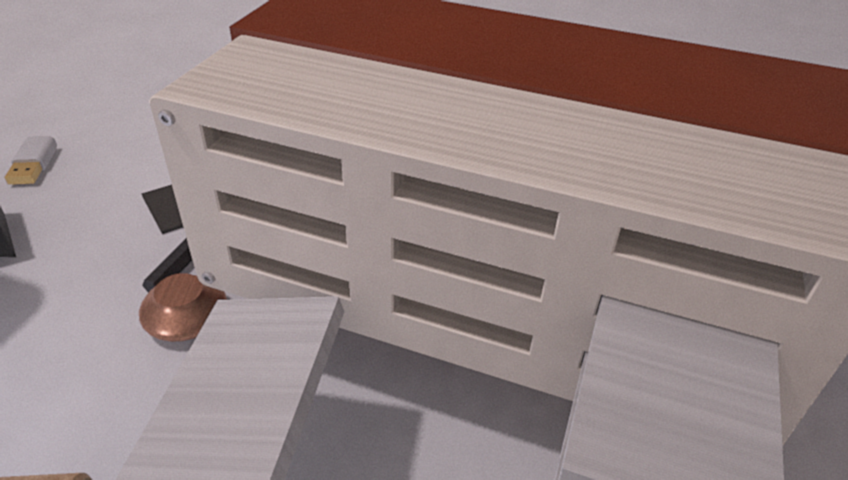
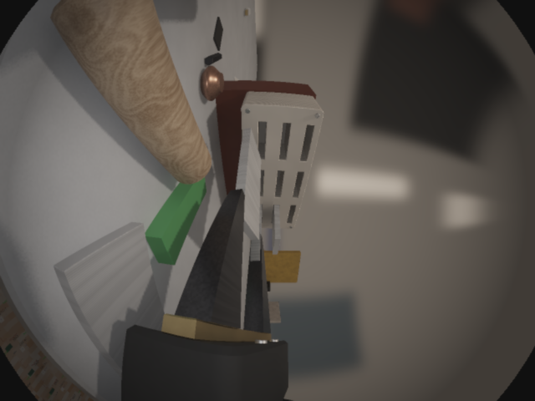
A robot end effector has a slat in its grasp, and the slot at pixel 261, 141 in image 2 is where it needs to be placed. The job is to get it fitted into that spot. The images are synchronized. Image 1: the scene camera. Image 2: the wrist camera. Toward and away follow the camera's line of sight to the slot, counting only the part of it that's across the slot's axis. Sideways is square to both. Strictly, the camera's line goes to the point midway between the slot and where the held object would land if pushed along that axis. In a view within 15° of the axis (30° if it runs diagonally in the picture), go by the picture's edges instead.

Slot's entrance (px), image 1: (287, 272)
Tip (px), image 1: (280, 305)
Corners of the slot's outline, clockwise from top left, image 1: (227, 246), (348, 282), (349, 299), (231, 264)
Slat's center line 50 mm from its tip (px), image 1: (212, 451)
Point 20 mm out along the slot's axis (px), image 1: (252, 318)
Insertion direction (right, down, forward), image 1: [0.35, -0.61, 0.71]
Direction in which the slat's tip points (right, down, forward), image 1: [0.17, -0.64, 0.75]
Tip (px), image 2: (253, 145)
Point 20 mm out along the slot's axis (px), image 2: (261, 153)
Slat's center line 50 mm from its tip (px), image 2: (249, 191)
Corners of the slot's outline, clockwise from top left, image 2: (258, 121), (266, 122), (264, 159), (257, 159)
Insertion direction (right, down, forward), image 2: [0.00, -0.75, 0.66]
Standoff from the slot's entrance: 6.5 mm
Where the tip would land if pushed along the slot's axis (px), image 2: (253, 141)
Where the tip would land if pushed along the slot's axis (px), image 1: (291, 291)
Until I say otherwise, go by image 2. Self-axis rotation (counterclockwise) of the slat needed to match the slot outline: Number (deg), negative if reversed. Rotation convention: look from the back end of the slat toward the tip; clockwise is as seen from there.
-13.6
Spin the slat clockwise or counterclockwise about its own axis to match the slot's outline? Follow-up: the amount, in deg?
Clockwise, 13.6°
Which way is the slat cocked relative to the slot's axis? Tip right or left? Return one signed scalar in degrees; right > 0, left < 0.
-0.9
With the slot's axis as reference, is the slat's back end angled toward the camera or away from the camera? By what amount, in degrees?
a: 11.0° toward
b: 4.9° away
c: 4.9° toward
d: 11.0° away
d
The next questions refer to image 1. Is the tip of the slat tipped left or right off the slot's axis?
Left
